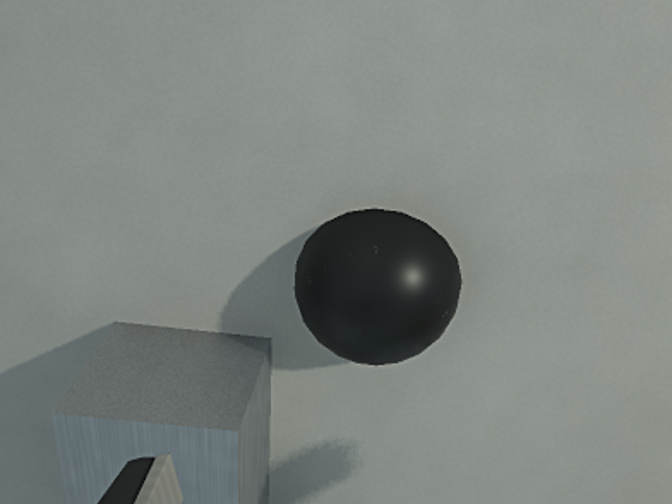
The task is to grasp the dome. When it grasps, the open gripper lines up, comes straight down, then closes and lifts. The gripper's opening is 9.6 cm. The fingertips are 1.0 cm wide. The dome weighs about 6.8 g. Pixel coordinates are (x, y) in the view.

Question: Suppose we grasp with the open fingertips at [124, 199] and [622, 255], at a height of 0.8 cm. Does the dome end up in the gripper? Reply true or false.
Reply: false
